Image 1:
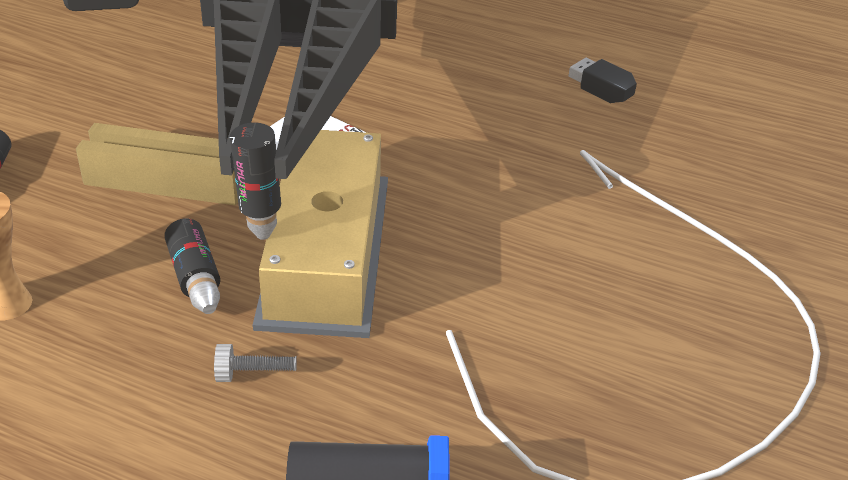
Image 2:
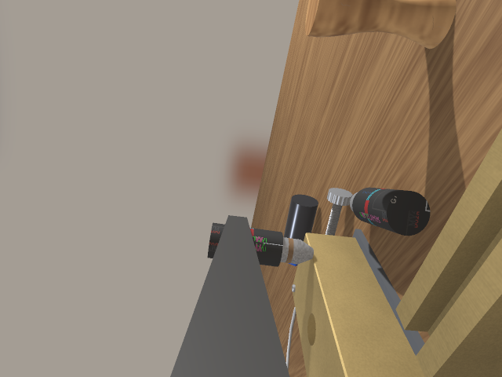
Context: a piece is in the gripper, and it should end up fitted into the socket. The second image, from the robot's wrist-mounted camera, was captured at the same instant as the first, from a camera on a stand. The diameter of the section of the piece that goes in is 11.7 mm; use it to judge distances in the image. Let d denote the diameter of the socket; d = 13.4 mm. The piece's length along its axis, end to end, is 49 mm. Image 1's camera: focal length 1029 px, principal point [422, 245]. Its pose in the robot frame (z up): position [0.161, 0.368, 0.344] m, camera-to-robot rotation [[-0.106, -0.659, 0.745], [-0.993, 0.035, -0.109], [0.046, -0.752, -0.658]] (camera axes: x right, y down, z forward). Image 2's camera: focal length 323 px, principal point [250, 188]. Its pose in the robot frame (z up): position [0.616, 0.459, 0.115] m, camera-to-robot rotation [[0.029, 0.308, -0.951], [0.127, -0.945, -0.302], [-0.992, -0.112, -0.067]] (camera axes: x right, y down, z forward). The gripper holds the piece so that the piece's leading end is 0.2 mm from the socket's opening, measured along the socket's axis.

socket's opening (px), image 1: [327, 201]
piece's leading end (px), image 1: [263, 235]
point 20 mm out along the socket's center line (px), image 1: [326, 162]
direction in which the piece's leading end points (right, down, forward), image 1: [-0.02, 0.74, 0.67]
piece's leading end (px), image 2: [312, 253]
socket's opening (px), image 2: [311, 329]
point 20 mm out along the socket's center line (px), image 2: [267, 325]
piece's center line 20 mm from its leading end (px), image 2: [271, 248]
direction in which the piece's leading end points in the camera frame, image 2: [0.99, 0.14, 0.06]
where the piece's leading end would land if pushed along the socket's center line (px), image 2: [312, 253]
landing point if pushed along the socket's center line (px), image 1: [263, 235]
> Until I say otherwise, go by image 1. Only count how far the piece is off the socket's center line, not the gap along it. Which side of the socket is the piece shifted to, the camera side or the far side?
The camera side, 20.4 mm.
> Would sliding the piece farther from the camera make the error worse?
No
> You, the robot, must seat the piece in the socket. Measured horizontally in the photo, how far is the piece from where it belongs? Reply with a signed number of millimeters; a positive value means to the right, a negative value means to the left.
-26.6 mm
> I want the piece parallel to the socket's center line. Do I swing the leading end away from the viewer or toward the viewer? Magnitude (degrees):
1° toward
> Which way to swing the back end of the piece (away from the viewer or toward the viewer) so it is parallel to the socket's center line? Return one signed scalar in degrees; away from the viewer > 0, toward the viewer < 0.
1
